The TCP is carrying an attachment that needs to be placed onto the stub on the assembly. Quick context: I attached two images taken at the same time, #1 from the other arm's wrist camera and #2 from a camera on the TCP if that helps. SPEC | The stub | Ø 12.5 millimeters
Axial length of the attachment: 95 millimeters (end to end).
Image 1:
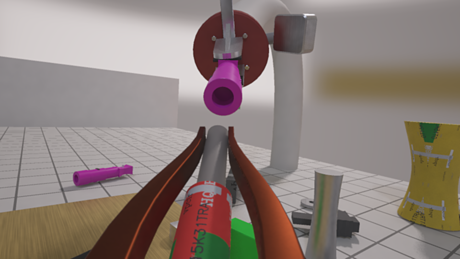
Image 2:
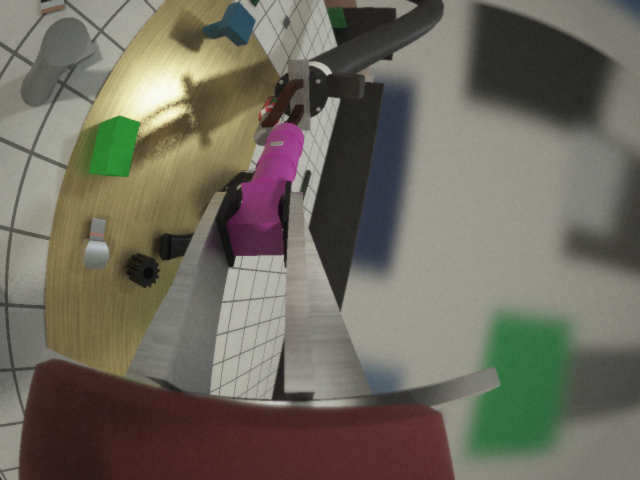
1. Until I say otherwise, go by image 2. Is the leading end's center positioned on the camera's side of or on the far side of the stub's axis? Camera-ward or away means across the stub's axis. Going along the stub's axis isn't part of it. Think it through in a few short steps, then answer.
Image 2: leading end at (286,138), stub at (262,138)
Image 1: leading end at (222,97), stub at (218,133)
Let g be the gap along the axis, d the offset away from image 2's camera, and s the offset to the right in image 2
s ≈ 16.5 mm
In image 2 it looks -4.3 mm out along the axis: 0.37 g + 0.92 d - 0.11 s = -4.3
In image 1 it looks 21.2 mm out along the axis: 0.51 g - 0.36 d + 0.78 s = 21.2
Solving: g = 11.2 mm, d = -7.2 mm
Final answer: Camera's side
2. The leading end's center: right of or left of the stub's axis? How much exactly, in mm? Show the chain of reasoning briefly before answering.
Leading end at (286,138), stub at (262,138)
Gap along the axis ≈ 11.3 mm
Pushed straight on, it lands at (287,133)
Its miss has a component of 23.5 px right
Scale that way ≈ 1.43 px/mm
Offset = 23.5 / 1.43 = 16.4 mm
Final answer: 16.4 mm right
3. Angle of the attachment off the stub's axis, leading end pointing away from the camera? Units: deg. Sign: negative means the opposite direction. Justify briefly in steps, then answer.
Leading end at (286,138)
50 mm back along its center line: (274,176)
If it were straight, that would be at (284,175)
The difference has a component of 2.6 px away from the camera
At about 1.8 px/mm, that's 2.6 / 1.8 = 1.4 mm
Its rear end leans asin(1.4 / 50) = 2° that way, so its leading end points towards the camera
Final answer: -2
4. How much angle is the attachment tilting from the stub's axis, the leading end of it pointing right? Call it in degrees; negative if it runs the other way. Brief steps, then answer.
Leading end at (286,138)
50 mm back along its center line: (274,176)
If it were straight, that would be at (284,175)
The difference has a component of 9.6 px left
At about 2.05 px/mm, that's 9.6 / 2.05 = 4.7 mm
Its rear end leans asin(4.7 / 50) = 5° that way, so its leading end points right
Final answer: 5
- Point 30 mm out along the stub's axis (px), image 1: (221,111)
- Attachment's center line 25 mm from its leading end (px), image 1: (224,86)
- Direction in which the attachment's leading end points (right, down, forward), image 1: [-0.03, 0.40, -0.92]
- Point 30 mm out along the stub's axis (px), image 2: (256,156)
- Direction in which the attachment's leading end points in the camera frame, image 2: [-0.01, -0.69, 0.72]
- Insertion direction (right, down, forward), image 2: [-0.11, -0.68, 0.72]
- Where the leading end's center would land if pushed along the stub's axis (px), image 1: (221,105)
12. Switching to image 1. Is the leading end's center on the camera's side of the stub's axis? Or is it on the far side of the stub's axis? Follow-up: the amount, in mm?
17.9 mm to the camera's side
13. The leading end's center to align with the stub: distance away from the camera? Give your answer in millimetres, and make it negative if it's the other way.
17.9
